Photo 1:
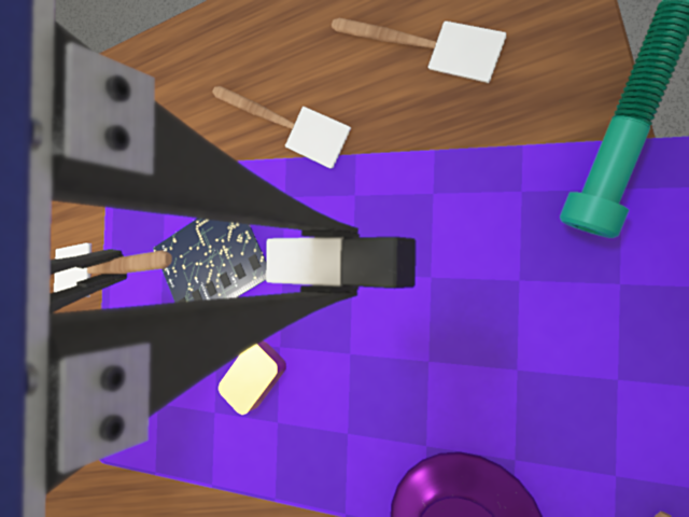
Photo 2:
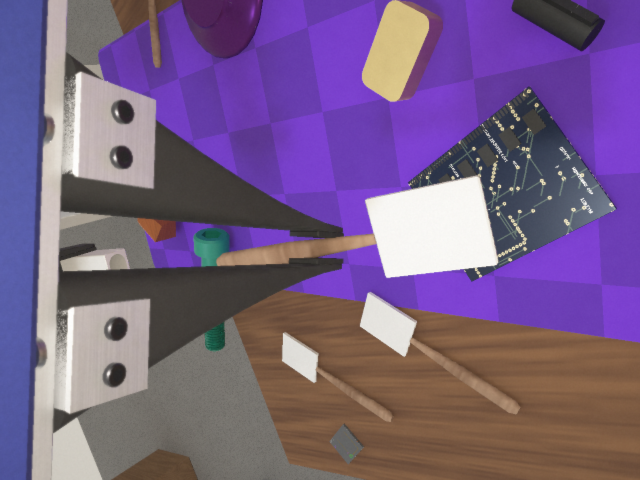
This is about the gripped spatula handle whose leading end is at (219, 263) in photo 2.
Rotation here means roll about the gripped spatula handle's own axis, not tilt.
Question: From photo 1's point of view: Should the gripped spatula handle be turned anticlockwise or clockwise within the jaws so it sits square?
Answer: Anticlockwise
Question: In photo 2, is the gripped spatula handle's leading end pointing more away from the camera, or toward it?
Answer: Away
